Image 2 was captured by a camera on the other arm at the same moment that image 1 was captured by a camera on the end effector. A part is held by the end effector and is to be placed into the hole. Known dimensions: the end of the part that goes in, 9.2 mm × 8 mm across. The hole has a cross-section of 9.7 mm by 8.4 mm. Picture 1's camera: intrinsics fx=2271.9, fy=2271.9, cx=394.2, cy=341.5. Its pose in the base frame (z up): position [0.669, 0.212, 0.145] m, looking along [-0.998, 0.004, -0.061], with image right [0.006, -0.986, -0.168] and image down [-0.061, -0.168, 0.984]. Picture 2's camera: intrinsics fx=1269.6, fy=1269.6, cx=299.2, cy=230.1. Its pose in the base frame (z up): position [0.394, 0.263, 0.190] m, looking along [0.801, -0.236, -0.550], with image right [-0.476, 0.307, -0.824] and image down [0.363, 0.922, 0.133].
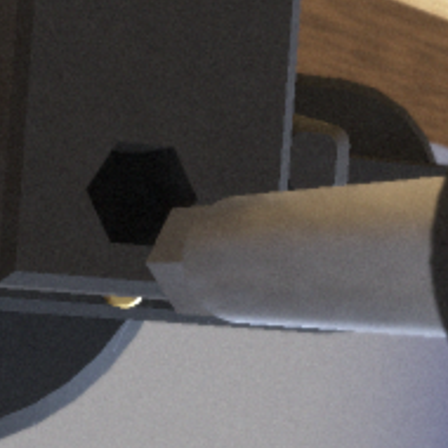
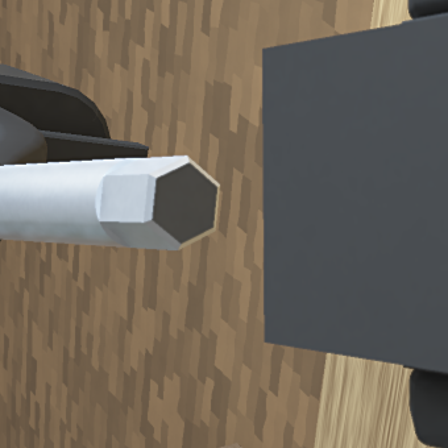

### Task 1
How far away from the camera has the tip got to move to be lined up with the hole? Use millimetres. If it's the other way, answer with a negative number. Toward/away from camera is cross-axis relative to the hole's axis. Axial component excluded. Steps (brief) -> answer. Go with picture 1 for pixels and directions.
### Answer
Picture 1: tip at x=201, y=259, hole at x=142, y=194
Picture 2: tip at x=185, y=203, hole at x=334, y=205
Let g be the gap along the axis, d the offset away from picture 1's camera, and s the offset downward in picture 1
s ≈ 5.5 mm
In picture 1 it looks 3.9 mm out along the axis: 0.28 g + 0.96 d - 0.05 s = 3.9
In picture 2 it looks 14.4 mm out along the axis: 0.6 g - 0.1 d + 0.8 s = 14.4
Solving: g = 16.6 mm, d = -0.5 mm
Answer: 0.5
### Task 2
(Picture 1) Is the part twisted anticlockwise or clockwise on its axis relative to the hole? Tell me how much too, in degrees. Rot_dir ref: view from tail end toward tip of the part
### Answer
Anticlockwise, 7 degrees
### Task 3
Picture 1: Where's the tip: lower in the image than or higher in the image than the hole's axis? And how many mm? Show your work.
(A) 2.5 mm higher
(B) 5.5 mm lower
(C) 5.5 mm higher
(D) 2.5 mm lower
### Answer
Tip at x=201, y=259, hole at x=142, y=194
Gap along the axis ≈ 16.7 mm
Pushed straight in, it lands at x=140, y=260
Its miss has a component of 65.8 px toward the bottom of the picture
Scale that way ≈ 12.05 px/mm
Offset = 65.8 / 12.05 = 5.5 mm
Answer: B
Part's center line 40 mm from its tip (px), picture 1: x=404, y=257
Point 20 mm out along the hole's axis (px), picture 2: x=216, y=205
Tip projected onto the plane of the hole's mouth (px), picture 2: x=283, y=203
